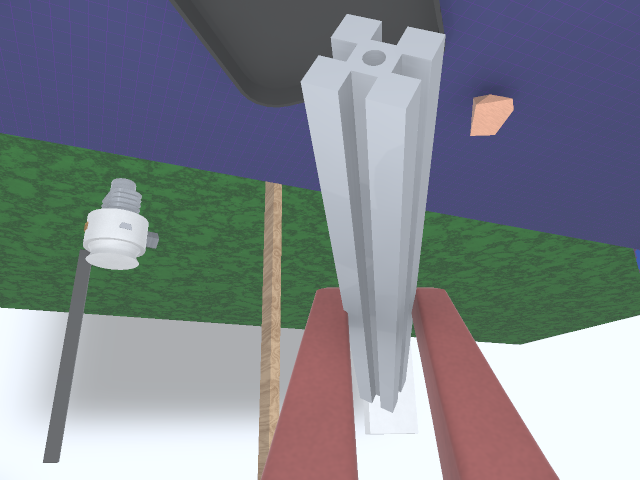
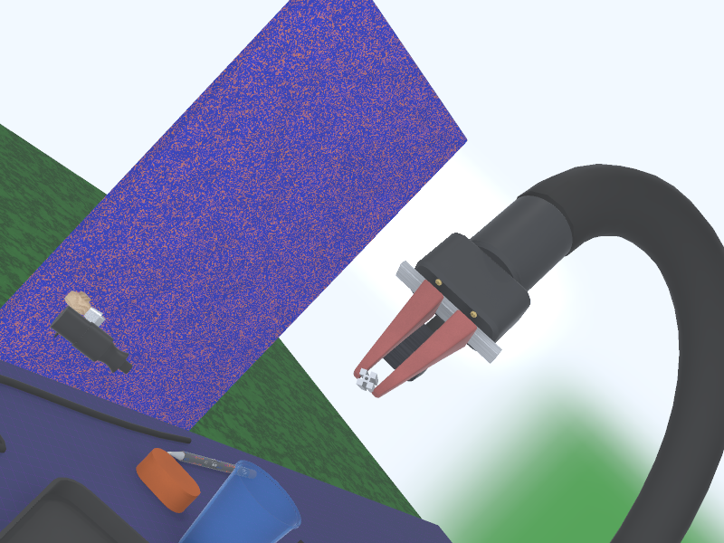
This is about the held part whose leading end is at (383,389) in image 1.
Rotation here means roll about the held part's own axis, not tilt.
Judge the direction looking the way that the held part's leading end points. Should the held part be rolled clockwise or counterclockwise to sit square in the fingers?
Counterclockwise

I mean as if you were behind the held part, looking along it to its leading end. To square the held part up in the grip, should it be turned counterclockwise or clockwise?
Counterclockwise

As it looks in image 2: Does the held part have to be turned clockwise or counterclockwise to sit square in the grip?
Clockwise
